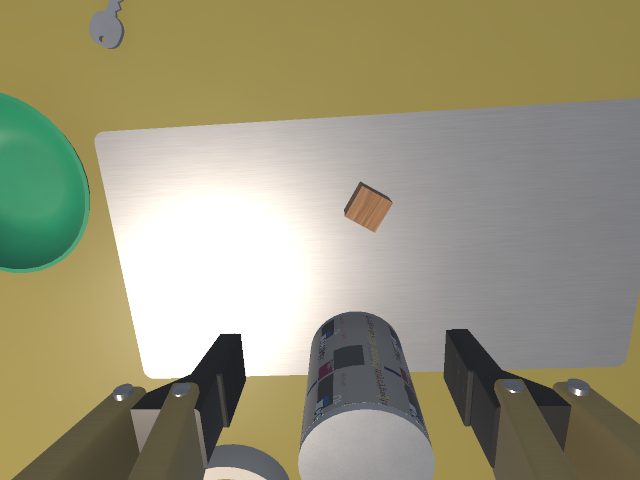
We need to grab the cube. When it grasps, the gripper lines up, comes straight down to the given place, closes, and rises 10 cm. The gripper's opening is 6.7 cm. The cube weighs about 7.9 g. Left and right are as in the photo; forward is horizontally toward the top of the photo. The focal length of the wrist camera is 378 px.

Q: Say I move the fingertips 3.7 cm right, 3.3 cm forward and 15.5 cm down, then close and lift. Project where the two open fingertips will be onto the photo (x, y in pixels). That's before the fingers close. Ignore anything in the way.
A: (344, 189) and (440, 186)

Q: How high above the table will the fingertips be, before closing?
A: 0.8 cm

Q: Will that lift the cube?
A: No.
